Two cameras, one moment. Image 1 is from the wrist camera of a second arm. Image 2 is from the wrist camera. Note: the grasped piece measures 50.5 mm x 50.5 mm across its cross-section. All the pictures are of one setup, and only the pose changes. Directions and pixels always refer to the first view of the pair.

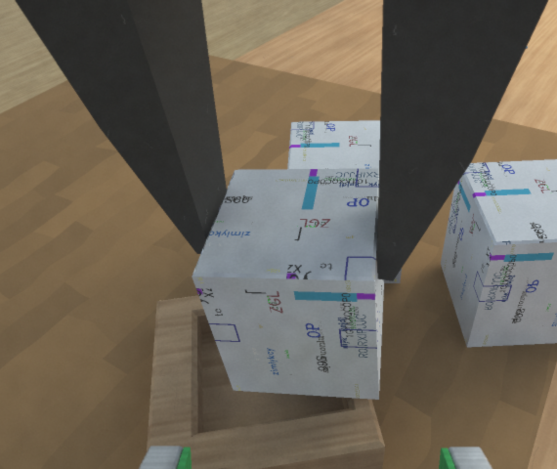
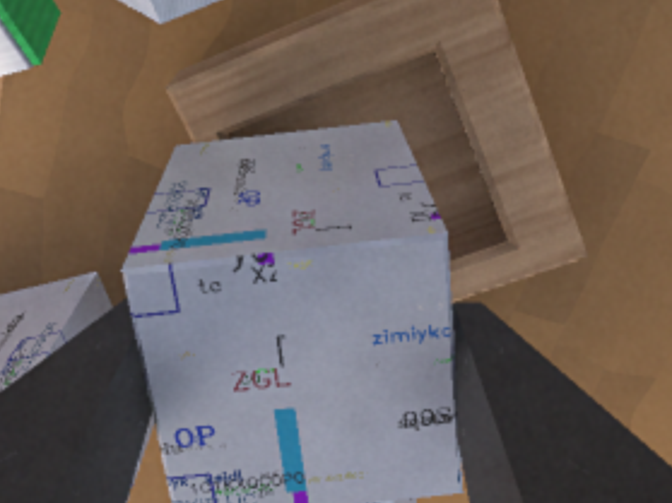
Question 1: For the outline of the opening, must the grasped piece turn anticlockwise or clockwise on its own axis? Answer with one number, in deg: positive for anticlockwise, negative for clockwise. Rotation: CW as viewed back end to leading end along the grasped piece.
17

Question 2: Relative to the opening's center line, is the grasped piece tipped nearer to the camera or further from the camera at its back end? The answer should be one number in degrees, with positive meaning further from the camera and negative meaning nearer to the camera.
0

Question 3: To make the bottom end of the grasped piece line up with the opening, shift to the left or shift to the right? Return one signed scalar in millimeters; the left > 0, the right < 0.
19

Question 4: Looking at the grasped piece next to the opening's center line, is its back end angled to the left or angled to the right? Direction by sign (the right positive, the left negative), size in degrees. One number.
-5

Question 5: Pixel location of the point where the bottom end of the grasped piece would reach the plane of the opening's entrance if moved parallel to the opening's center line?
(314, 347)

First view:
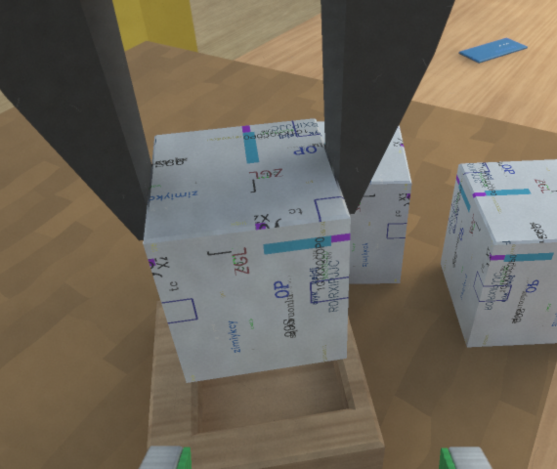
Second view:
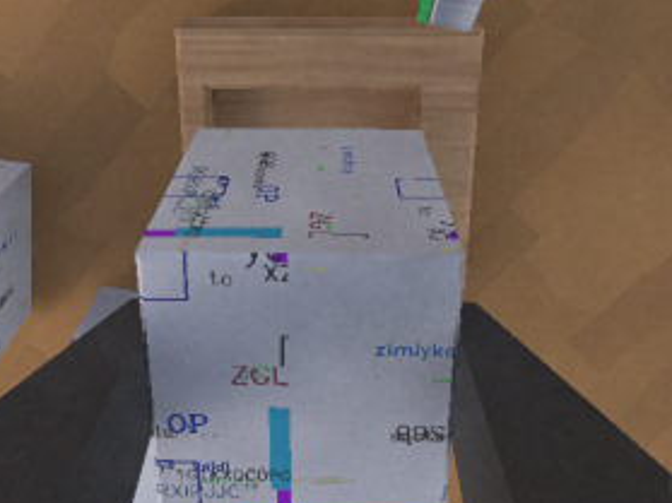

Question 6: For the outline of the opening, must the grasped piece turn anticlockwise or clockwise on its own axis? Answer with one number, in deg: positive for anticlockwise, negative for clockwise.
0

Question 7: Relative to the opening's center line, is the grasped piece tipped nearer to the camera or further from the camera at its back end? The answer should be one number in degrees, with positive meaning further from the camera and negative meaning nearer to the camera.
0

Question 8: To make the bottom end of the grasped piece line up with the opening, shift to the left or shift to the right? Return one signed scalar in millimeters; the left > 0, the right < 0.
0

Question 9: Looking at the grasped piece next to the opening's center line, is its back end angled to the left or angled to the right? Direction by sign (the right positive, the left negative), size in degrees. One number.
0

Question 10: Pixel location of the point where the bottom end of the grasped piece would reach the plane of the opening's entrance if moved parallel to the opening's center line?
(266, 355)

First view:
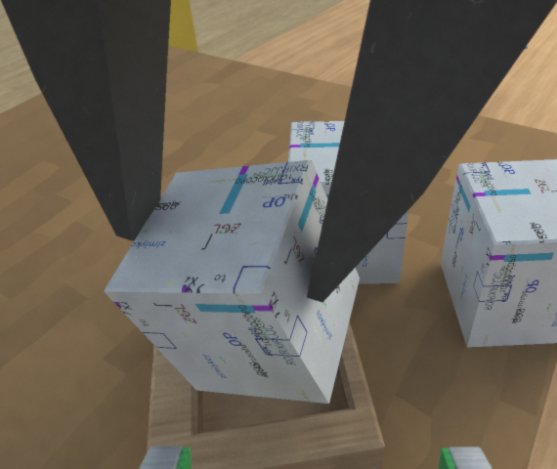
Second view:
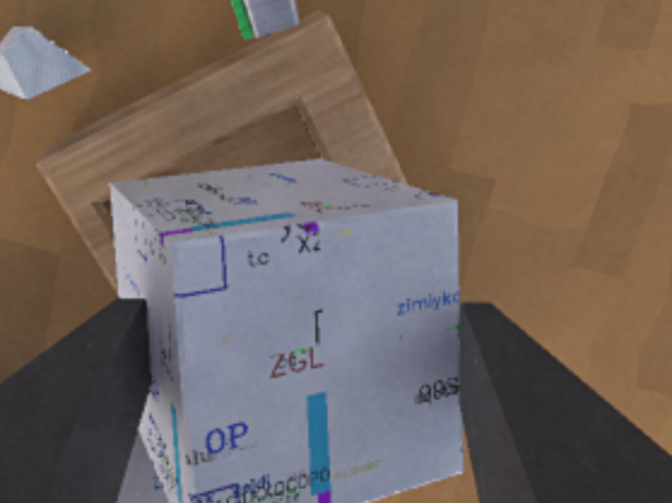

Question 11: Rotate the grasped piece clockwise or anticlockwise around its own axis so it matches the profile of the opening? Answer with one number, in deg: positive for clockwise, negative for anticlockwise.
-25

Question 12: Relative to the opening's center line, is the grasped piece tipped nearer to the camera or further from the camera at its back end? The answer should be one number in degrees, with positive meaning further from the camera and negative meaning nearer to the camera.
-1

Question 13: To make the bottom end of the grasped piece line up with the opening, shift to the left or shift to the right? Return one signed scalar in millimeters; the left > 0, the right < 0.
6

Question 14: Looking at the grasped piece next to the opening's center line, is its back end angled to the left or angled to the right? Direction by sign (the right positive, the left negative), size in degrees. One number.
-17

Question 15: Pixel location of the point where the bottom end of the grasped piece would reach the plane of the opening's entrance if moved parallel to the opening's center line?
(283, 354)

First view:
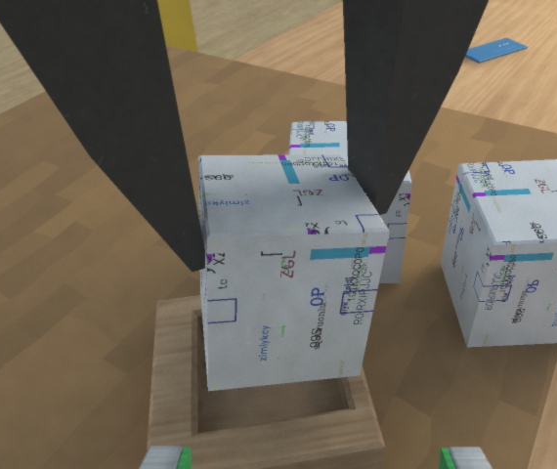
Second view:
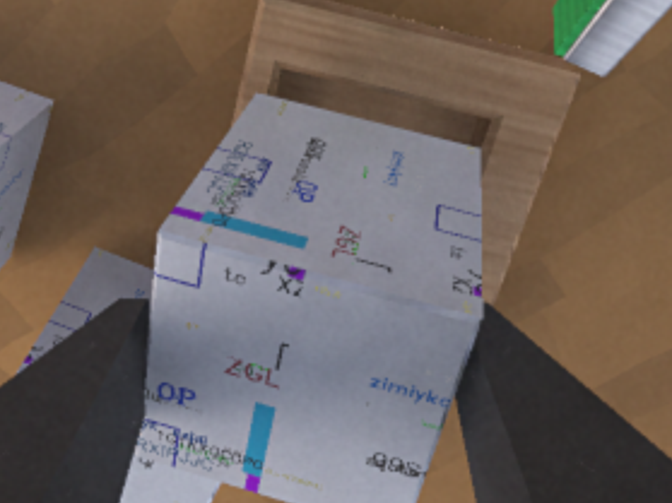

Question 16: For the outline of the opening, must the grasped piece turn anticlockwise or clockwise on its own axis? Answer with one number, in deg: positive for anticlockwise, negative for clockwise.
-3

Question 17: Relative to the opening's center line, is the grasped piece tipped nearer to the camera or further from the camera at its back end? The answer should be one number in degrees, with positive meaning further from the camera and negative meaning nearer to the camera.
8

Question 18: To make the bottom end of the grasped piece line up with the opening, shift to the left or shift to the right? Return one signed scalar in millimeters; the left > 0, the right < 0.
4

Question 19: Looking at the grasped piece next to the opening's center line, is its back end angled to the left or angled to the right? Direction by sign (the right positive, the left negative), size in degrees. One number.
8

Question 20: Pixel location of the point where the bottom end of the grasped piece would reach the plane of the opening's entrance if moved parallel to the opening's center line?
(276, 353)
